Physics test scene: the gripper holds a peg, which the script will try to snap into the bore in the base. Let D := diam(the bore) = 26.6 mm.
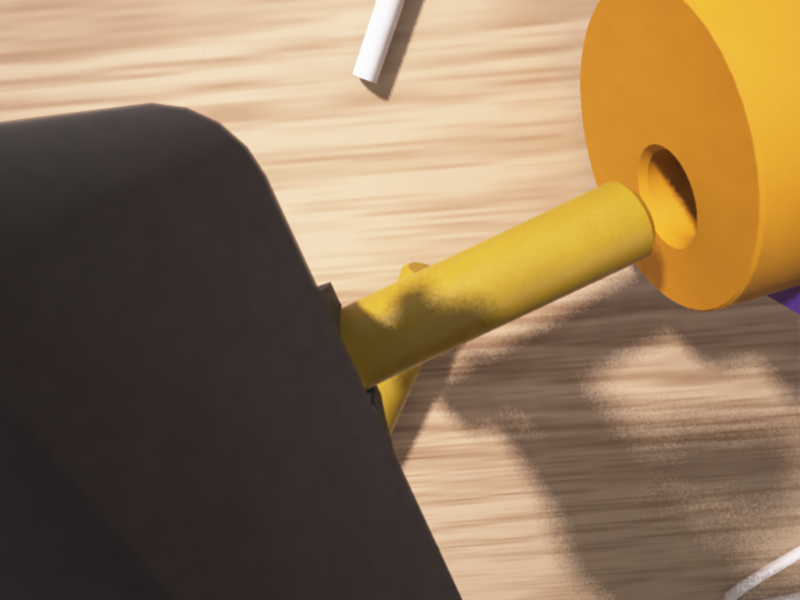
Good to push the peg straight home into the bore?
No. Tilt the peg's back end 7 deg up in the image and 6 deg farther from the camera, pivoting on its tip. Shift the peg 2.4 mm up in the image and 5.2 mm farther from the camera. Then push it straight in.
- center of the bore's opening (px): (664, 197)
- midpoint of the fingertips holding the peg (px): (350, 342)
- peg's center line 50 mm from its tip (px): (466, 295)
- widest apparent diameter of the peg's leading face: 70 px
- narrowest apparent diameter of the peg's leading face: 35 px
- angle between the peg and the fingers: 82 deg
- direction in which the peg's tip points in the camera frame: [0.90, -0.43, -0.02]
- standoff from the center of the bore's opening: 12.0 mm
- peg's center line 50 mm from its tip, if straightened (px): (457, 276)
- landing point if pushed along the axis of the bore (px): (676, 202)
